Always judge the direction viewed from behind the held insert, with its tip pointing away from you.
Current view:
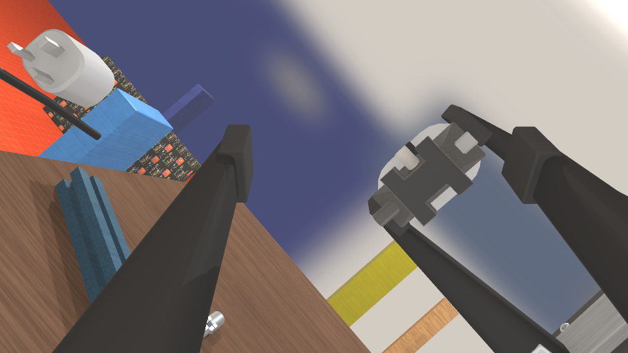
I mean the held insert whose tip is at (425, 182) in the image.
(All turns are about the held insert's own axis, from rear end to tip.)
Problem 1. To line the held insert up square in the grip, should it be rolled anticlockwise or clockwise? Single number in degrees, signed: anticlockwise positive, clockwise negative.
-7
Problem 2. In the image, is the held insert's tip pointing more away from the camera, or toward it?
toward
